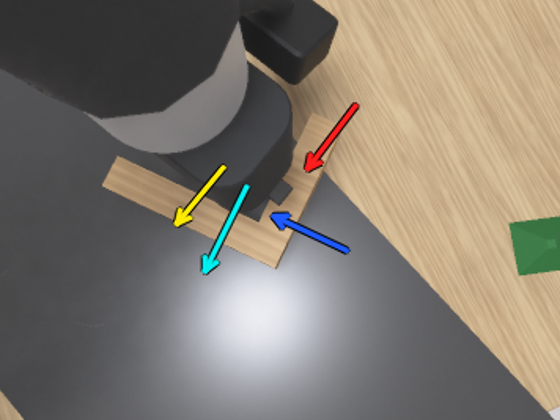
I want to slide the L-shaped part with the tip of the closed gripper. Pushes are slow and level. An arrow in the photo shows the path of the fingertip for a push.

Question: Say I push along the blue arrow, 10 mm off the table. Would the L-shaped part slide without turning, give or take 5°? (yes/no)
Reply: yes

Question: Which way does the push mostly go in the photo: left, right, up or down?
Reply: left

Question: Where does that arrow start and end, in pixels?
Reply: From (346, 250) to (273, 216)
